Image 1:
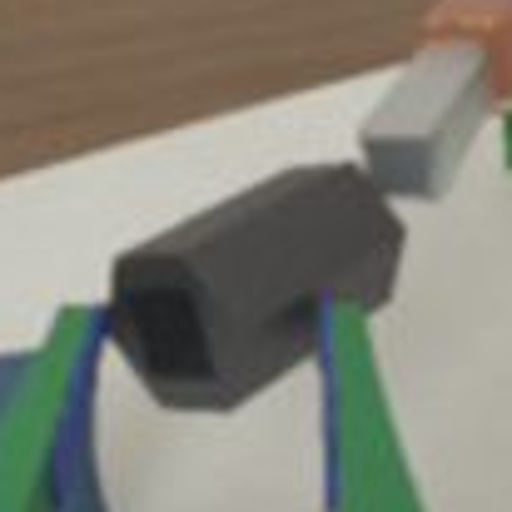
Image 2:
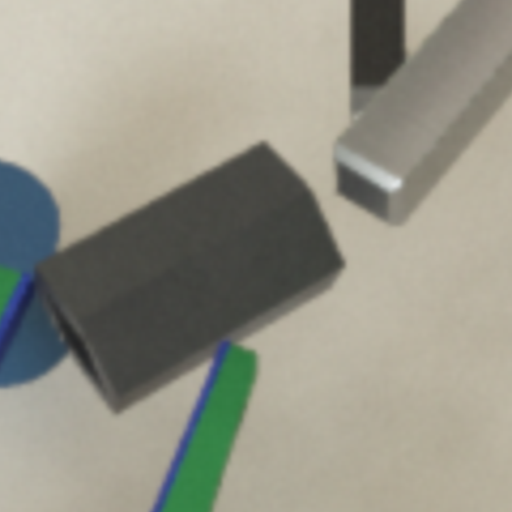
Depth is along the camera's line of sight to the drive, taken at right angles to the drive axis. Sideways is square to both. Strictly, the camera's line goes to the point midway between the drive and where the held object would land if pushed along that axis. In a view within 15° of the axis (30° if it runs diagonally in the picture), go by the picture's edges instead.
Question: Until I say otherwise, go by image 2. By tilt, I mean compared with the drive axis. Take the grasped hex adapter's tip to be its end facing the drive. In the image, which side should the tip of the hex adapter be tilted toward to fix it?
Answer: Left

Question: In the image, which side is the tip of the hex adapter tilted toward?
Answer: Right

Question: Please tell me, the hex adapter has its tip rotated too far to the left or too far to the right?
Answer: Too far to the right.

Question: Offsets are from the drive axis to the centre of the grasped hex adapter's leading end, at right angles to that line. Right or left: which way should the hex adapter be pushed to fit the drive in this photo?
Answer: It should be pushed to the right.

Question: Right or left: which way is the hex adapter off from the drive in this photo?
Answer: It's off to the left.

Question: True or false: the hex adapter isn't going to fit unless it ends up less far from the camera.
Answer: True

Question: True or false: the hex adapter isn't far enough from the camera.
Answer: False

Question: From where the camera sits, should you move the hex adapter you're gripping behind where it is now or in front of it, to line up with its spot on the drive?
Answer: In front
